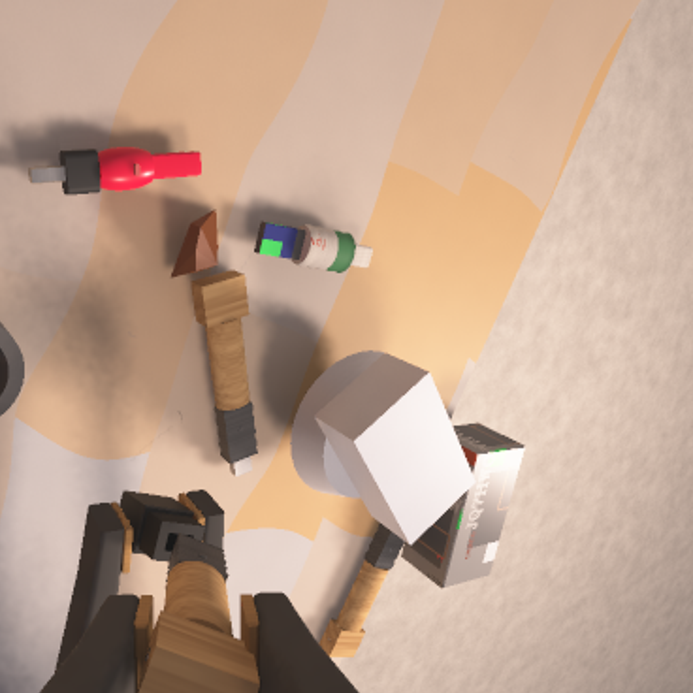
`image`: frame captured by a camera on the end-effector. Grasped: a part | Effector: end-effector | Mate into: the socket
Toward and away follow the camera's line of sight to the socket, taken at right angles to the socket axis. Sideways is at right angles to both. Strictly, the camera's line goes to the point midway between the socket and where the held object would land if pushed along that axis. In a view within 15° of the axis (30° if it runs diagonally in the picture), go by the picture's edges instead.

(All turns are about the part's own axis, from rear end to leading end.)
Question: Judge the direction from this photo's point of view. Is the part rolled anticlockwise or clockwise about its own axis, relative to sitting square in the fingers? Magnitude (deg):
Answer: 21.2° clockwise

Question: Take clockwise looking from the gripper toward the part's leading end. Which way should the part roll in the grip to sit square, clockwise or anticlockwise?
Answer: anticlockwise
